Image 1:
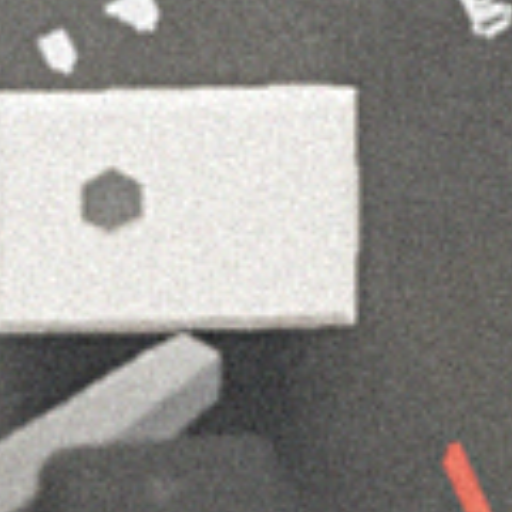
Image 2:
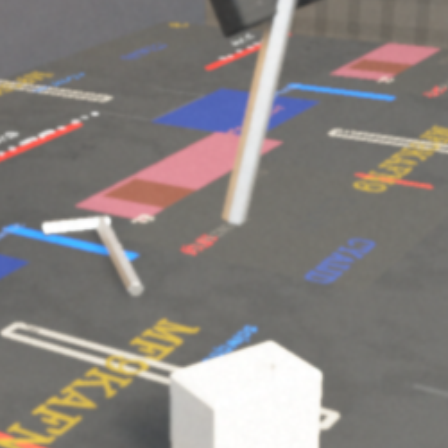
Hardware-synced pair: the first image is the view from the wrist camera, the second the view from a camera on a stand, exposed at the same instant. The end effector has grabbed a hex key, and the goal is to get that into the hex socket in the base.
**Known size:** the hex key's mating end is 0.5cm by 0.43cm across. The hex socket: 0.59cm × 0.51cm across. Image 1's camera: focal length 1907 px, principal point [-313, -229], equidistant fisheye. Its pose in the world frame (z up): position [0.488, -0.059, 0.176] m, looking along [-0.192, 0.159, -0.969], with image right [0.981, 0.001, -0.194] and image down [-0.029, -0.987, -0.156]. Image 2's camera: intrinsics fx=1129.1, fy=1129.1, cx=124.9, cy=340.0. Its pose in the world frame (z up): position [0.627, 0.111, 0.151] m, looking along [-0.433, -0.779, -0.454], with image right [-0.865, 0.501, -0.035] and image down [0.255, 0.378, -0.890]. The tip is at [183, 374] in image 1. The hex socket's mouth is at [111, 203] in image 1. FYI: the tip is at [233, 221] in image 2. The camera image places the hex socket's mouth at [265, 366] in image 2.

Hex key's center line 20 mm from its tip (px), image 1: [108, 429]
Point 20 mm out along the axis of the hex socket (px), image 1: [119, 223]
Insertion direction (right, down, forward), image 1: [0.19, 0.16, 0.97]
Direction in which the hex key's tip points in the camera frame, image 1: [0.43, 0.16, 0.89]
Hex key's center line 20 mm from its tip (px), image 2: [254, 130]
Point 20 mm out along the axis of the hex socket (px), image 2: [267, 284]
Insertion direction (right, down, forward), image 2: [0.03, 0.89, 0.45]
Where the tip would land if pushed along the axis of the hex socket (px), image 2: [231, 356]
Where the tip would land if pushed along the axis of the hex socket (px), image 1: [156, 307]
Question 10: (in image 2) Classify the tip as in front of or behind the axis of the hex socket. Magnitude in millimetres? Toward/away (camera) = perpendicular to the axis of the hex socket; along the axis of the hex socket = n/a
4 mm behind
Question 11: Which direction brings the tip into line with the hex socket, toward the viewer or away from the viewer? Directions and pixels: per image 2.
Toward
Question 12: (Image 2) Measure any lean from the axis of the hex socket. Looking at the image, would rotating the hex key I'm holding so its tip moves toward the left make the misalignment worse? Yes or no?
Yes
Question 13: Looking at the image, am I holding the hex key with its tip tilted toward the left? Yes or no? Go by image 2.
Yes
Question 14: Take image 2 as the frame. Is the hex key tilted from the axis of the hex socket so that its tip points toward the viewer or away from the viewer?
Toward
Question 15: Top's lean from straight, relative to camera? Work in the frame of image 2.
8° away from the camera.
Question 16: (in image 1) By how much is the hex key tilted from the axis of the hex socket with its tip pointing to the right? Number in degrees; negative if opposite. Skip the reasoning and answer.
14
